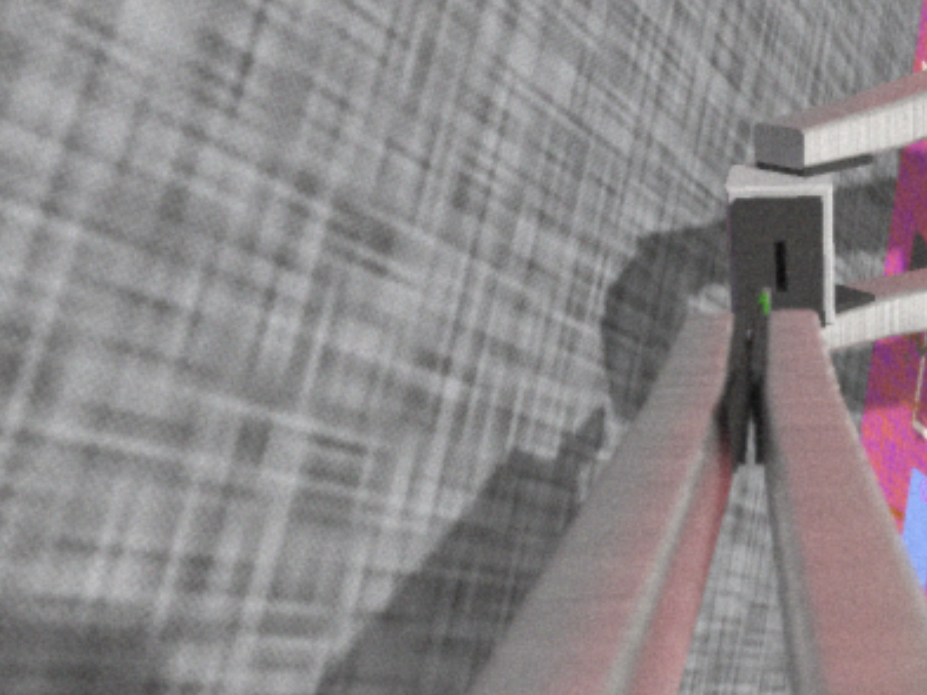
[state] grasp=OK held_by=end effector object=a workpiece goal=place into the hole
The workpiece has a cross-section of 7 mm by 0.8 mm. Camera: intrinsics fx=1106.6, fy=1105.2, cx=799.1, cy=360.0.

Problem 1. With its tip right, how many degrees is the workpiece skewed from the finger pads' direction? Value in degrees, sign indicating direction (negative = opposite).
2
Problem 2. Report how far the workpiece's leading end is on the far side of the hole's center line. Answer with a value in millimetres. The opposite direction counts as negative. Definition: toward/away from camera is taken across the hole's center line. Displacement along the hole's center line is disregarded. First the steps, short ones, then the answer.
Tip at (767, 312), hole at (779, 267)
Gap along the axis ≈ 10.6 mm
Pushed straight in, it lands at (770, 289)
Its miss has a component of 22.9 px away from the camera
Scale that way ≈ 6.45 px/mm
Offset = 22.9 / 6.45 = 3.6 mm
=> 3.6
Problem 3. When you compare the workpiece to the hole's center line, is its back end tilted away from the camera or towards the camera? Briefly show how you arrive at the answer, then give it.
If it were straight, the workpiece would be seen about 18° from end-on
It's seen about 13° from end-on
Its back end leans 18 - 13 = 5° towards the camera, so its tip points away from the camera
=> Towards
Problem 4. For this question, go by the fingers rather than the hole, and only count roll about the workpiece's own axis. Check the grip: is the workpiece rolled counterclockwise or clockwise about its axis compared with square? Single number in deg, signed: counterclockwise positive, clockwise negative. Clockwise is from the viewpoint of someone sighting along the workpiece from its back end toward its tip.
0
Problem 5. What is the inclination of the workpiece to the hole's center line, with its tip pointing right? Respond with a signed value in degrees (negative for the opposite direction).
2
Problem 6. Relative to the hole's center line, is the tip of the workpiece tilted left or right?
Right
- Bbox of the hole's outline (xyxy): [774, 242, 785, 292]
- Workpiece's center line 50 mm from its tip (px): (736, 423)
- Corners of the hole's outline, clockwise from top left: (774, 242), (784, 242), (785, 292), (775, 292)
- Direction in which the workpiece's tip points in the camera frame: [0.03, -0.26, 0.97]
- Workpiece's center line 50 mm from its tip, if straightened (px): (748, 472)
